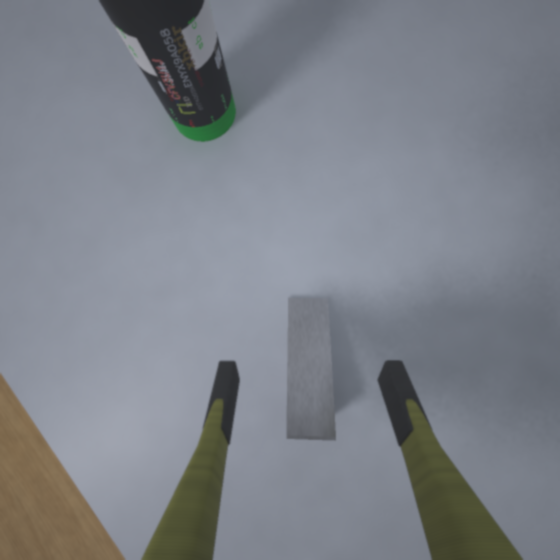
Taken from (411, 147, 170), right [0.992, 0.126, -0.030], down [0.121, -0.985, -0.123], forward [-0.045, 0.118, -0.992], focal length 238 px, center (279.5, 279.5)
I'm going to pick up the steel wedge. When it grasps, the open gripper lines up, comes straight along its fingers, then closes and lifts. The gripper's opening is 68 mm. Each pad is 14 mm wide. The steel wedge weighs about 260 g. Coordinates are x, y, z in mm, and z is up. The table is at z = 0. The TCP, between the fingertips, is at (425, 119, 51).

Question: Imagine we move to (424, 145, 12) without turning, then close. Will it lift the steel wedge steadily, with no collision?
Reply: Yes

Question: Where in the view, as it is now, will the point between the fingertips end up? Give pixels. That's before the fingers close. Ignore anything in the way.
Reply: (306, 315)

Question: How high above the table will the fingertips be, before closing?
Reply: 12 mm

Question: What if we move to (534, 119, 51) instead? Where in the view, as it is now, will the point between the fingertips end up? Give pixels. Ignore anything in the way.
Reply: (545, 403)

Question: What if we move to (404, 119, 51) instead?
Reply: (267, 364)

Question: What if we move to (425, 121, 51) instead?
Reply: (309, 367)
